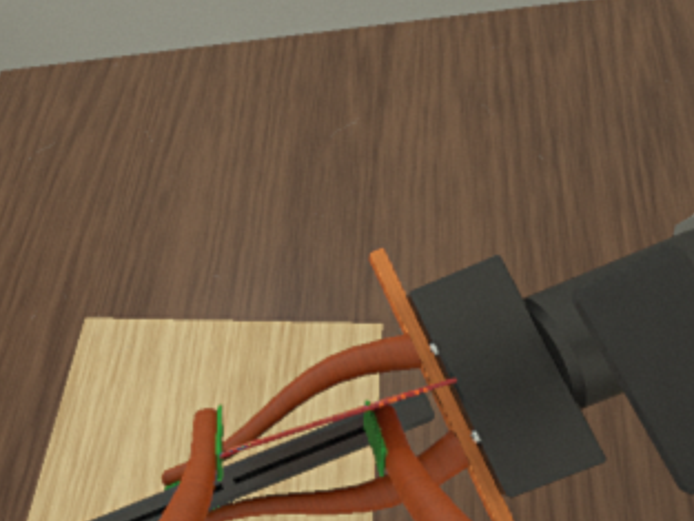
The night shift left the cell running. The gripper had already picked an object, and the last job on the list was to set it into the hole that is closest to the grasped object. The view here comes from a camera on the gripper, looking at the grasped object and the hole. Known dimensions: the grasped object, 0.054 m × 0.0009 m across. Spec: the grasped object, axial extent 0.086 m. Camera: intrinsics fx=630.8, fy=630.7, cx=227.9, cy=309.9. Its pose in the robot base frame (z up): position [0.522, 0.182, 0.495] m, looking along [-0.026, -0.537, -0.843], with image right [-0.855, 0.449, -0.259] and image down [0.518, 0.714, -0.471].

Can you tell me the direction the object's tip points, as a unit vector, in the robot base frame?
[0.05, -0.37, -0.93]

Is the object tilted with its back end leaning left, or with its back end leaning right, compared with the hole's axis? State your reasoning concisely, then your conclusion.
Tip at (304, 425)
50 mm back along its center line: (320, 422)
If it were straight, that would be at (308, 420)
The difference has a component of 11.8 px right
At about 3.71 px/mm, that's 11.8 / 3.71 = 3.2 mm
Its back end leans asin(3.2 / 50) = 4° that way, so its tip points left
So: right

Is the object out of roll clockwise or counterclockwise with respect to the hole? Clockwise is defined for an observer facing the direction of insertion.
clockwise

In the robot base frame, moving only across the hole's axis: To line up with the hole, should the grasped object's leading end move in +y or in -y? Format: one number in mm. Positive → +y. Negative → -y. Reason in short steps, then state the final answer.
Move right ≈ 0.7 mm, along [-0.86, 0.48, -0.17]
Move down in the image ≈ 9.1 mm, along [0.51, 0.81, -0.29]
y: 0.7 × 0.48 + 9.1 × 0.81 = 7.7 mm
So: 7.7

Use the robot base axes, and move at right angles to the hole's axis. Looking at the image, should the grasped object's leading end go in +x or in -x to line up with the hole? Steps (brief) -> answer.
Move right ≈ 0.7 mm, along [-0.86, 0.48, -0.17]
Move down in the image ≈ 9.1 mm, along [0.51, 0.81, -0.29]
x: 0.7 × -0.86 + 9.1 × 0.51 = 4.0 mm
So: +x

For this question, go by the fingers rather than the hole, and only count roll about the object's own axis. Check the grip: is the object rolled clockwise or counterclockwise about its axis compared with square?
counterclockwise

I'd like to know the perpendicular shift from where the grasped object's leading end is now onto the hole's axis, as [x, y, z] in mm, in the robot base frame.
[4.0, 7.7, -2.7]

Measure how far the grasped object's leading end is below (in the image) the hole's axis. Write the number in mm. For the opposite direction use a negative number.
-9.1

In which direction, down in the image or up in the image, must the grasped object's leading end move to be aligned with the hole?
down
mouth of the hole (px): (306, 452)
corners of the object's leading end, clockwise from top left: (234, 447), (373, 402), (374, 404), (234, 449)
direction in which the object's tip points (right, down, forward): [0.03, 0.20, 0.98]
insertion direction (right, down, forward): [0.09, 0.21, 0.97]

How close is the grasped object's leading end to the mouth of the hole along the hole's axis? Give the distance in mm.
Unclear from nearly end-on: probably 0 to 19 mm. A look from the side would settle it.
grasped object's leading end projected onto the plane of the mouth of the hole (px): (304, 426)
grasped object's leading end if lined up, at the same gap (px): (307, 452)
